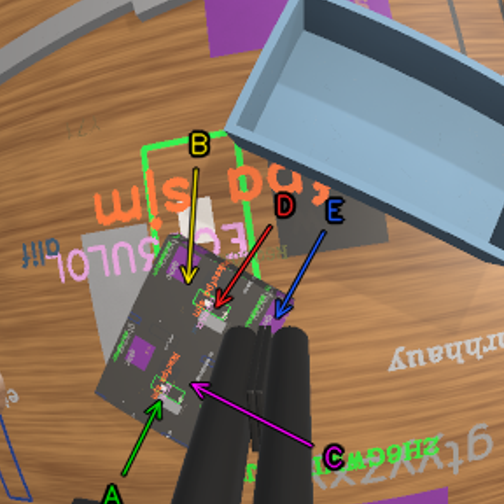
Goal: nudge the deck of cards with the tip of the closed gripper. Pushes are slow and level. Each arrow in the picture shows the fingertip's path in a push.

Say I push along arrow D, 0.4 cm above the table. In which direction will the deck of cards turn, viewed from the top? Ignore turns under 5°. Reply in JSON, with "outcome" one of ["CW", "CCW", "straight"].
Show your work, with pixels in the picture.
The push goes from (270, 226) to (217, 305).
In the picture, it goes mostly down.
The center of mass is at (189, 349). Projected to the push's height, it's at (192, 346).
The push's line passes through the center of mass.
Pushing down, through the center of mass, slides it with almost no turn.
Answer: {"outcome": "straight"}
